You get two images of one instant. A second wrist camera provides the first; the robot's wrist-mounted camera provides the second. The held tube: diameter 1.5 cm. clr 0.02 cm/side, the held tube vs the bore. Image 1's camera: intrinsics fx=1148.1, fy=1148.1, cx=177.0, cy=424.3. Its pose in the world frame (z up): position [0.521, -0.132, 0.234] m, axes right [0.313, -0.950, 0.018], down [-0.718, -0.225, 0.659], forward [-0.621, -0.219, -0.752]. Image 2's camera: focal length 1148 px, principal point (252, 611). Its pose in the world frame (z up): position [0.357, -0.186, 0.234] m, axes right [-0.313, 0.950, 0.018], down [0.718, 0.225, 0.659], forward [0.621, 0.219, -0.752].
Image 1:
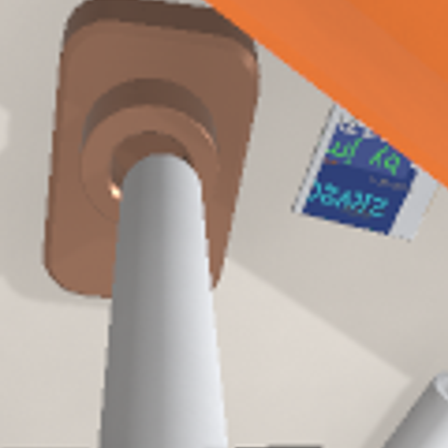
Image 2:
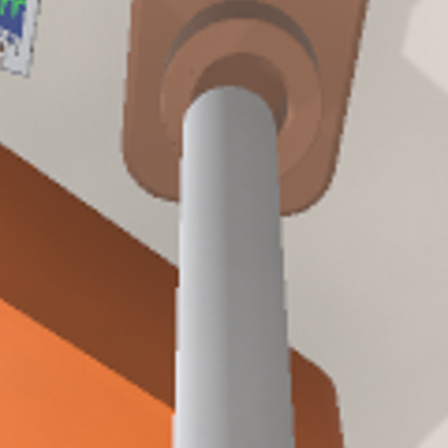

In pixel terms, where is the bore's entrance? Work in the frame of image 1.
(149, 171)
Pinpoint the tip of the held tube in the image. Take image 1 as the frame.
(161, 193)
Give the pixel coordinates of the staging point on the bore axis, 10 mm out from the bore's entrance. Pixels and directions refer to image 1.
(149, 198)
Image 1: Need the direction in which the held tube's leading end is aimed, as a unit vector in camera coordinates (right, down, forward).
[-0.01, -0.49, 0.87]
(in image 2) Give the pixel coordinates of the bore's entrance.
(242, 107)
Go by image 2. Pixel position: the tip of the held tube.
(229, 131)
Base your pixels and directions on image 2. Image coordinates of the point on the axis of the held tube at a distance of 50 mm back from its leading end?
(232, 334)
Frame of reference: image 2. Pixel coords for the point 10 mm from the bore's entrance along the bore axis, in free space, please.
(243, 128)
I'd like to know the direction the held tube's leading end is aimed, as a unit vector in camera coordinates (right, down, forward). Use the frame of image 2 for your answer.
[-0.02, -0.80, 0.60]
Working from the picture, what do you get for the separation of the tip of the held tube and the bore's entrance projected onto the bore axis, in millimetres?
9.5 mm
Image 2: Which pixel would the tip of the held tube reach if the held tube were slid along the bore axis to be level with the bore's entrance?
(229, 111)
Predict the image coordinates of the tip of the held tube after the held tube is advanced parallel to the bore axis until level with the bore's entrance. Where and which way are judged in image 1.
(161, 168)
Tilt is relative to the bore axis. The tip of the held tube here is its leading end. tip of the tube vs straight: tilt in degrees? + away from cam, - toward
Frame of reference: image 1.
+12°
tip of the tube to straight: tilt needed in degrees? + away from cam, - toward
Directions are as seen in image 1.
-12°
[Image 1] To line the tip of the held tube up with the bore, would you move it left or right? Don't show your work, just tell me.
Left
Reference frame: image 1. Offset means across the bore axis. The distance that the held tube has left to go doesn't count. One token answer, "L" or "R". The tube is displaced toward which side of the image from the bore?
R
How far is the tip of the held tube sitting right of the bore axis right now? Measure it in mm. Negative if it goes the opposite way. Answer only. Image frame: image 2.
-2.3
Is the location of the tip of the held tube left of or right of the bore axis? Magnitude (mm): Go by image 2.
Left, 2.3 mm
